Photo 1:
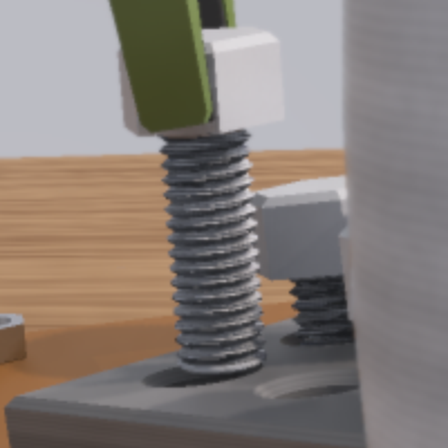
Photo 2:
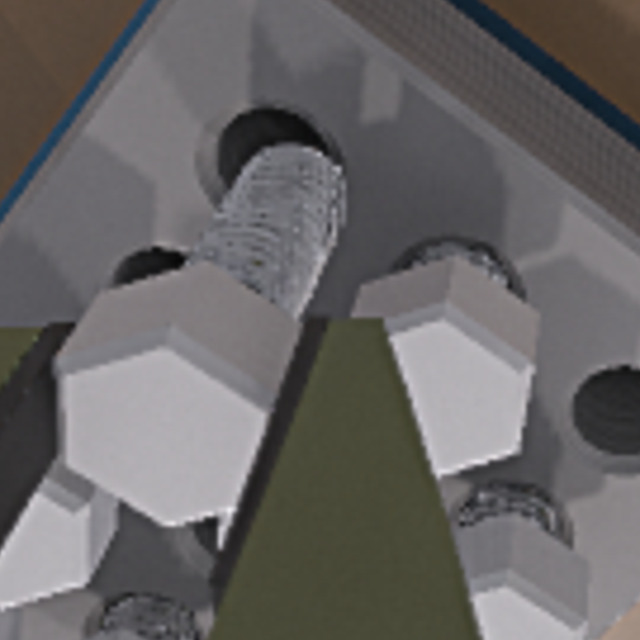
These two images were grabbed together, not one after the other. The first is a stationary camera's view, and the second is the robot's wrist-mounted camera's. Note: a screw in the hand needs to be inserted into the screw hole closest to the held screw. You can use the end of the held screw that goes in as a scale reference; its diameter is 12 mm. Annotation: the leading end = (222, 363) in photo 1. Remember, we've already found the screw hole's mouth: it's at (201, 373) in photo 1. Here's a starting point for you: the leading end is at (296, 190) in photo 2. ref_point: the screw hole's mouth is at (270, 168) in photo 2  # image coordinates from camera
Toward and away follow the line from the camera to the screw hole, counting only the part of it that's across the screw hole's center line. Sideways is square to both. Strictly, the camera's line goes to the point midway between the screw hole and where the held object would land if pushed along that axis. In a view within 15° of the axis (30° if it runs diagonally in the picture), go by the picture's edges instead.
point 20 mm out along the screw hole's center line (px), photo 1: (180, 222)
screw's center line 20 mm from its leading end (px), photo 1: (210, 212)
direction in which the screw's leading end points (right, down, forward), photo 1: [0.10, 0.96, 0.25]
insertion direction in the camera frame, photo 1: [0.15, 0.97, 0.18]
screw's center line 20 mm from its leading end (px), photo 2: (242, 291)
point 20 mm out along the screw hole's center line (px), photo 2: (222, 254)
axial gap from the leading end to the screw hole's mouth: 0.6 mm
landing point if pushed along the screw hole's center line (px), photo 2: (297, 188)
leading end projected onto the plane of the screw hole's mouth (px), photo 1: (222, 367)
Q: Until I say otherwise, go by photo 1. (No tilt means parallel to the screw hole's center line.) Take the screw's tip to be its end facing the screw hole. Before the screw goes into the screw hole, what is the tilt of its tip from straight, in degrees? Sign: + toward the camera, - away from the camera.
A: -4°
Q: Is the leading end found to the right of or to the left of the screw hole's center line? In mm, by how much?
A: 2.8 mm right
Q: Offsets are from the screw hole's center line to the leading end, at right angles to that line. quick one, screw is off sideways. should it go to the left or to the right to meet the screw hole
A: to the left
